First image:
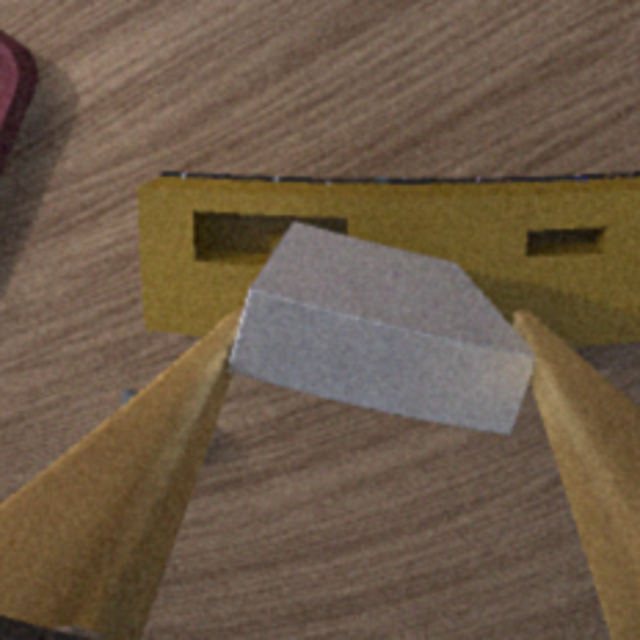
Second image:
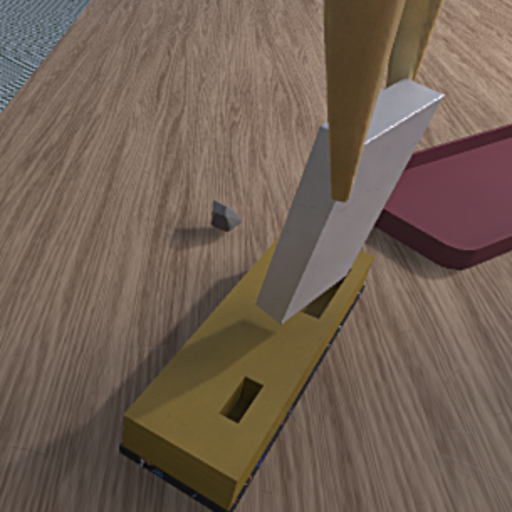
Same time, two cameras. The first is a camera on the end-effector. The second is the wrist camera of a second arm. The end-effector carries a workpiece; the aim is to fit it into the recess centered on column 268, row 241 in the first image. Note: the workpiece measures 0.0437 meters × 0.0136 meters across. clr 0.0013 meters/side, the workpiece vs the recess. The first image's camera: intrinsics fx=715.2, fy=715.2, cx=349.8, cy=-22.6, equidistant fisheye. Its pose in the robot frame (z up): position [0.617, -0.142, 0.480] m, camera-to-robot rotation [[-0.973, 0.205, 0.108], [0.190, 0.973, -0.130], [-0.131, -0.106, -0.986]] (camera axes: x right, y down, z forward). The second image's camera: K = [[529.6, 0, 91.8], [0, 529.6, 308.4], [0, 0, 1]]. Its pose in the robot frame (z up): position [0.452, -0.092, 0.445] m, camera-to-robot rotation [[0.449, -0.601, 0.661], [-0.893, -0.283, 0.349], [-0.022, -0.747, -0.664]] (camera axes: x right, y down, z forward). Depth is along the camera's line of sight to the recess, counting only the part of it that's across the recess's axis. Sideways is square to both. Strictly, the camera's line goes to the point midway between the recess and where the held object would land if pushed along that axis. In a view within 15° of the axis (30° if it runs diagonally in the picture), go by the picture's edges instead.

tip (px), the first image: [368, 267]
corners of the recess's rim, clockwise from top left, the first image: [192, 210], [346, 217], [347, 270], [194, 261]
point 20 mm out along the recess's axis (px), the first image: [249, 259]
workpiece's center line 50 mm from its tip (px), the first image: [375, 313]
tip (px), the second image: [301, 289]
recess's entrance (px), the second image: [319, 286]
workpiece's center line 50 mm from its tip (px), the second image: [343, 197]
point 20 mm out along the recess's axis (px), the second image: [331, 252]
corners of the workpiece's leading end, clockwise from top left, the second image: [255, 304], [320, 257], [346, 275], [280, 325]
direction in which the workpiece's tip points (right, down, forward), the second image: [0.01, 0.62, 0.78]
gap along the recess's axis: 18.1 mm
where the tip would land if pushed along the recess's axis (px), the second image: [292, 320]
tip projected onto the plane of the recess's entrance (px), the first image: [375, 249]
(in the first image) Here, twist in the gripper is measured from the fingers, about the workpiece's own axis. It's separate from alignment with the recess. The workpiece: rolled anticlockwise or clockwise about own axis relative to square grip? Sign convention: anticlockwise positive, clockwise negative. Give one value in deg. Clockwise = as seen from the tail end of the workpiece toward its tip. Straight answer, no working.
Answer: -15.2
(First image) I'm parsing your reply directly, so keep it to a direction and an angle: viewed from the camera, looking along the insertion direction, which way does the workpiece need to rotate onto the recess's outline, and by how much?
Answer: counterclockwise 15.3°
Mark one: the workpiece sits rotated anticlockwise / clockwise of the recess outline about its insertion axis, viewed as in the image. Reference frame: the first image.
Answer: clockwise
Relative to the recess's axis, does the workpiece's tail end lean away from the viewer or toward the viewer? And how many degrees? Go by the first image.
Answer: toward, 9.6°
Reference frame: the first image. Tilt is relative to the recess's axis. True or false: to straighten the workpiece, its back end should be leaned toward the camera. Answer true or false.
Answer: false
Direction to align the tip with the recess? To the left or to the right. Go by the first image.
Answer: left
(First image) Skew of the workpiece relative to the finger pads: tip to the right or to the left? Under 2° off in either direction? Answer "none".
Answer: left
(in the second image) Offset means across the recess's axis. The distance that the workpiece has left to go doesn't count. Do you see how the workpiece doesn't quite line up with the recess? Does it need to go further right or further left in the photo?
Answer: It needs to go further right.
